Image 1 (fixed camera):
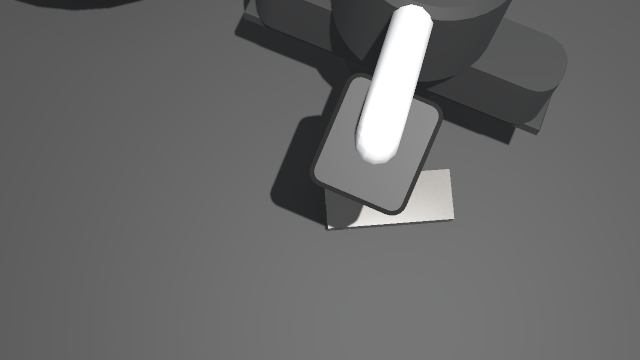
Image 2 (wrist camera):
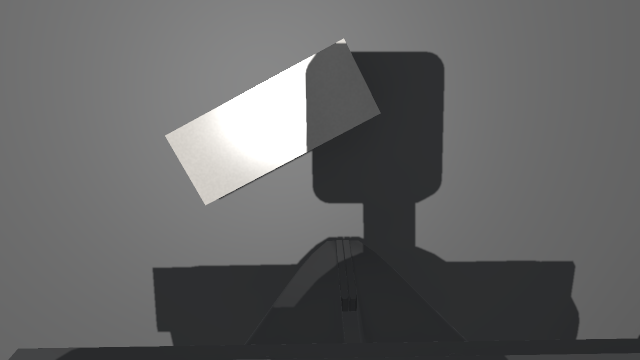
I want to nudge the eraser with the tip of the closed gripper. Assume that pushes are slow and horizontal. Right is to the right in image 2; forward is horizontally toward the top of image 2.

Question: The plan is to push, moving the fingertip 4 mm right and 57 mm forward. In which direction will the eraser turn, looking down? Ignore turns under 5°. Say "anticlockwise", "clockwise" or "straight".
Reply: anticlockwise

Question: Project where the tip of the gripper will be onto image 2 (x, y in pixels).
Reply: (357, 59)

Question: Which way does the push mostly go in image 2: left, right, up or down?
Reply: up

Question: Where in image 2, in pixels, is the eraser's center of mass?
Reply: (274, 124)

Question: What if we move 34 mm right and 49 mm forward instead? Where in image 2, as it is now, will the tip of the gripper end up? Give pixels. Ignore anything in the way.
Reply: (459, 85)
